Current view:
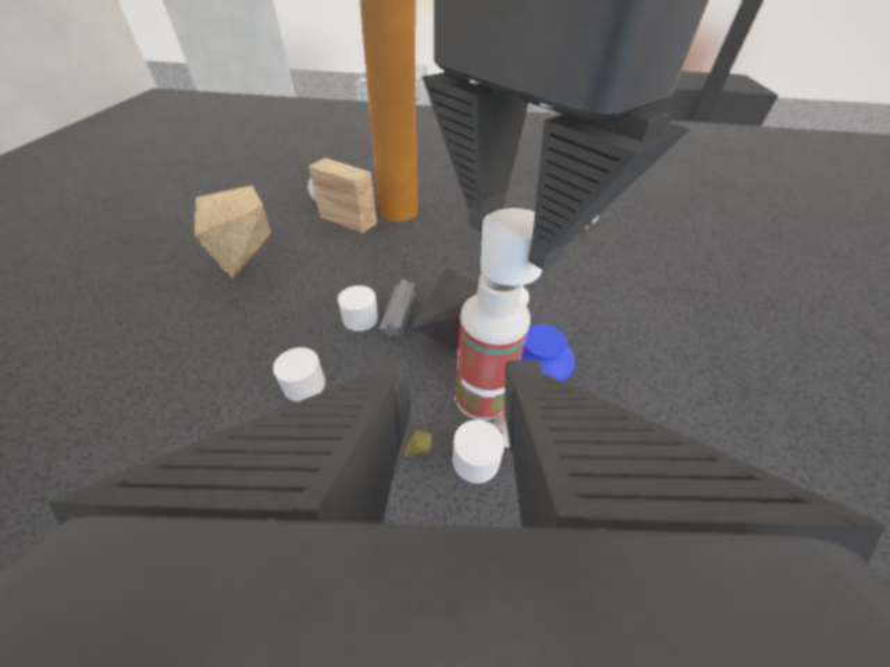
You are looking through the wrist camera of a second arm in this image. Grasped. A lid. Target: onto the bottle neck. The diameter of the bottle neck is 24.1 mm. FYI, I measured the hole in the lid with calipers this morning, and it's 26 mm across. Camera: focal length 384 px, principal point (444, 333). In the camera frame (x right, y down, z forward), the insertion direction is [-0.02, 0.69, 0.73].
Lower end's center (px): (510, 268)
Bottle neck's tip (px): (501, 280)
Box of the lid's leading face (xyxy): [481, 252, 541, 285]
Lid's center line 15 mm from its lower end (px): (513, 242)
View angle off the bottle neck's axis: 52°
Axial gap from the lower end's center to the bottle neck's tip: 11 mm
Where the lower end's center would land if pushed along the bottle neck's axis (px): (507, 285)
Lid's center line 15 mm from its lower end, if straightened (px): (515, 243)

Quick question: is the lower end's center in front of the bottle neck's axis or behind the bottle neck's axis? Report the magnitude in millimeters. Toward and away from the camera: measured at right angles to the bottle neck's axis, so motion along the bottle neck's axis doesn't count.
3 mm in front

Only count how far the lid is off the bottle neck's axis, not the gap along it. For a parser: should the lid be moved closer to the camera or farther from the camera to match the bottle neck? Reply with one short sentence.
It should be moved farther from the camera.

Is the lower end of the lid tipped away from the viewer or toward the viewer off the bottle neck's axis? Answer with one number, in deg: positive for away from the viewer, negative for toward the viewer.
-3
